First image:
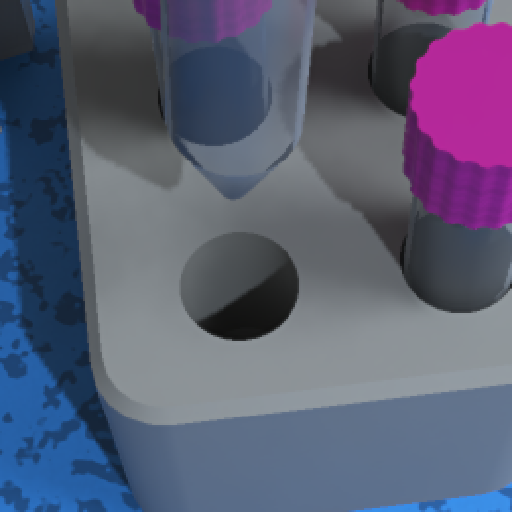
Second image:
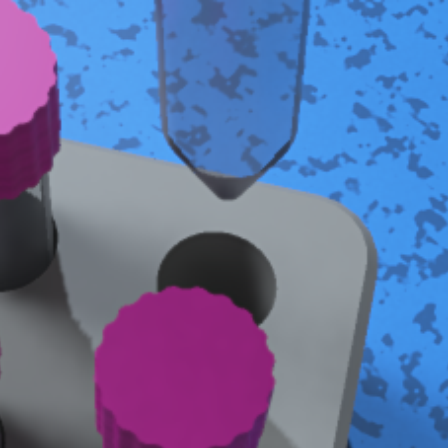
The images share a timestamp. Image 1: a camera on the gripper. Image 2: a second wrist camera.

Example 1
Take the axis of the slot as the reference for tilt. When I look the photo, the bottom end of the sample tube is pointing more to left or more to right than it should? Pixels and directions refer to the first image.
left
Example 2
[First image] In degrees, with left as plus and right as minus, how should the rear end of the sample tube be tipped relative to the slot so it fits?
+3°
